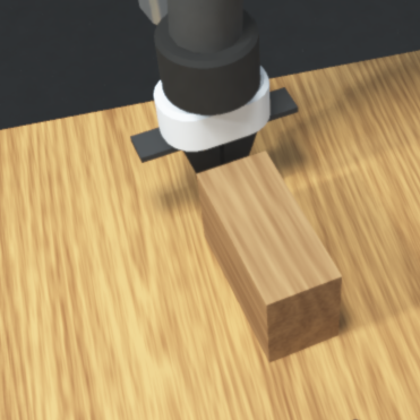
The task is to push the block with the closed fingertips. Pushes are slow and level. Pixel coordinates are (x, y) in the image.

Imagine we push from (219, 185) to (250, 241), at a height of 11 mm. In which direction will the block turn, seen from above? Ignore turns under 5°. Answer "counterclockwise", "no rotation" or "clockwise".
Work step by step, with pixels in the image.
In the image, it goes mostly down.
The center of mass is at (267, 254). Projected to the push's height, it's at (268, 275).
The push's line passes through the center of mass.
Pushing down, through the center of mass, slides it with almost no turn.
Answer: no rotation
